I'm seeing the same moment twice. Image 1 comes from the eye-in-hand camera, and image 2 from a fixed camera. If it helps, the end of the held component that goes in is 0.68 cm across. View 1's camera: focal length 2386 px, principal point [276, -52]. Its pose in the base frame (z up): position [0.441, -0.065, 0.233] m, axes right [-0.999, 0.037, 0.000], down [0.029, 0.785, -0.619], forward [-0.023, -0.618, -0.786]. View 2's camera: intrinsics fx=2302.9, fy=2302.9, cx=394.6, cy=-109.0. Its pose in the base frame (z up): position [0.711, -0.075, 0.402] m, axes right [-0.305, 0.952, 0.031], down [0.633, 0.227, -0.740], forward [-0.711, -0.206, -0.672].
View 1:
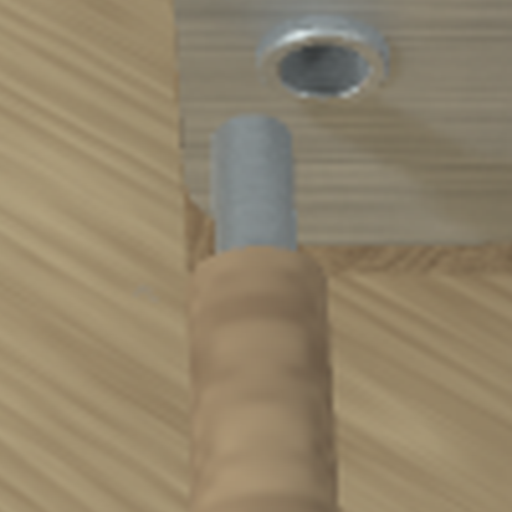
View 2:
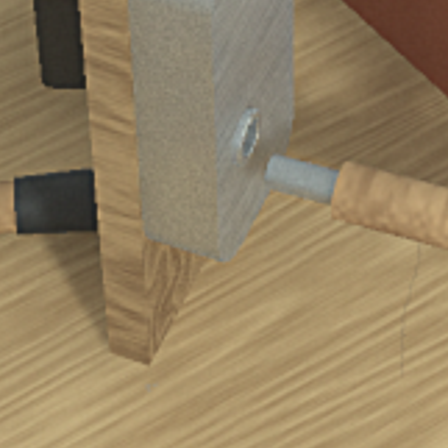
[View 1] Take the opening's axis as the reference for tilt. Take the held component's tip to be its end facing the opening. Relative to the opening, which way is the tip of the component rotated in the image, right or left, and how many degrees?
Left, 2 degrees
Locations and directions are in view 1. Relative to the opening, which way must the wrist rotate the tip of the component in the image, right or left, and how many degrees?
Right, 2 degrees
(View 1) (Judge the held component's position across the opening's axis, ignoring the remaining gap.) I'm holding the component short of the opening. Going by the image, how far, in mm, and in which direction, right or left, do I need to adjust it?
6 mm, right
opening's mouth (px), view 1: [323, 71]
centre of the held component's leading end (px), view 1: [252, 136]
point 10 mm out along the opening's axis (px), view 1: [324, 169]
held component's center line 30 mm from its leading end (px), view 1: [263, 461]
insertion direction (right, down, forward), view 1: [0.00, -0.79, 0.62]
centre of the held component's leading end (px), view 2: [269, 170]
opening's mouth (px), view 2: [251, 138]
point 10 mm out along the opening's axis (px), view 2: [298, 152]
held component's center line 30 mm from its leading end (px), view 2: [419, 210]
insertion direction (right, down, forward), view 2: [-0.94, -0.25, 0.23]
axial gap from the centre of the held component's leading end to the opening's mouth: 6 mm
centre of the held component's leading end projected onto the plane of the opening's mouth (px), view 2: [239, 161]
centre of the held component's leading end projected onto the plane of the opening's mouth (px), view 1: [252, 73]
